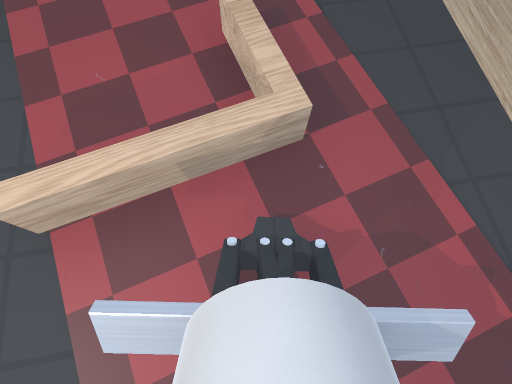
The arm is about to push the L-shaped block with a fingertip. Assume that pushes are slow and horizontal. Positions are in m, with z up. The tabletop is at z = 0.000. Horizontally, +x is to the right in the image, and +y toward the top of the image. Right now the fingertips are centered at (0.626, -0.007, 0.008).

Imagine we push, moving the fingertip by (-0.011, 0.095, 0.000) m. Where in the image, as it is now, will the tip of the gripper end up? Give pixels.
(253, 84)

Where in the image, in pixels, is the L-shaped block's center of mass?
(202, 117)

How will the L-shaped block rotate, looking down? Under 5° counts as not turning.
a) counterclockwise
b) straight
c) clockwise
a
